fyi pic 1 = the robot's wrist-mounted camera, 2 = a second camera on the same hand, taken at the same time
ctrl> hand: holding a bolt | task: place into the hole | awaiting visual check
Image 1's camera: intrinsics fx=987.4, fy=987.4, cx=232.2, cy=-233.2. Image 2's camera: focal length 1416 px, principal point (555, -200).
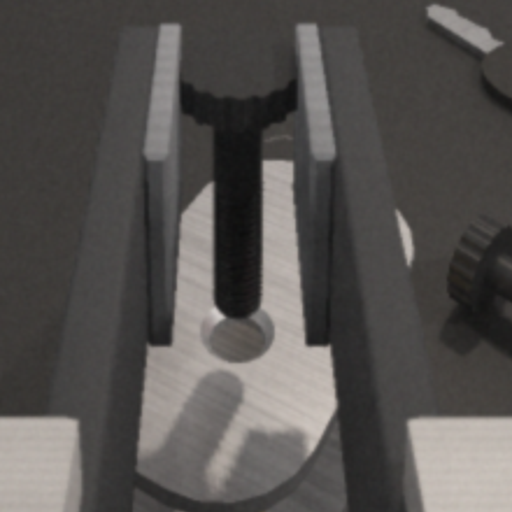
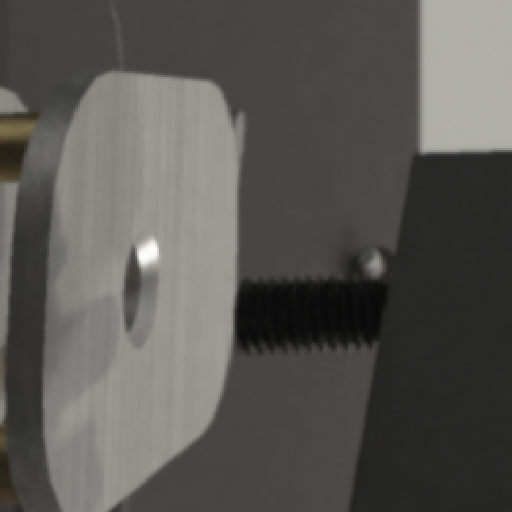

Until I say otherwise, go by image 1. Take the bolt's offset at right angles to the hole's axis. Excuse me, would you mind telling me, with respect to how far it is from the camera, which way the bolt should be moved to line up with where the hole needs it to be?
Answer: Farther from the camera
